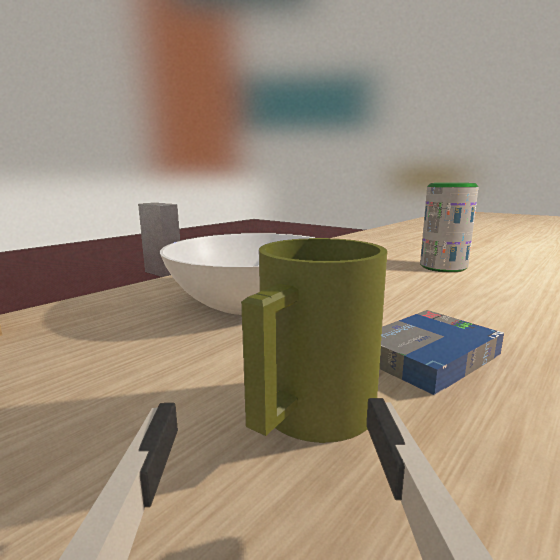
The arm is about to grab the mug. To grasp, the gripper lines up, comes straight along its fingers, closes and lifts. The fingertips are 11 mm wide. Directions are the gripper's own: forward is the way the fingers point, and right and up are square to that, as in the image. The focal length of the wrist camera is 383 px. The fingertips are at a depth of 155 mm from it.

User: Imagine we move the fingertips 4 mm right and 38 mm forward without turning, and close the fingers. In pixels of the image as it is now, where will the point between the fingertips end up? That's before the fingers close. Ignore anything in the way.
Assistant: [279, 368]

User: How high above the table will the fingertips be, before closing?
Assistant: 43 mm

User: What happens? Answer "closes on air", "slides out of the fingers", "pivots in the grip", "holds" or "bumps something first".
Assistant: holds

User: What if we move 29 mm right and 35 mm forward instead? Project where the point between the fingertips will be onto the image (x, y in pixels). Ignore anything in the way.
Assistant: [330, 370]

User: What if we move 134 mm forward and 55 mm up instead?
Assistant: [269, 230]

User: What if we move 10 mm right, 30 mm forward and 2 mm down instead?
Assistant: [292, 379]

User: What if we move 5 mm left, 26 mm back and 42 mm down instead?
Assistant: [260, 555]
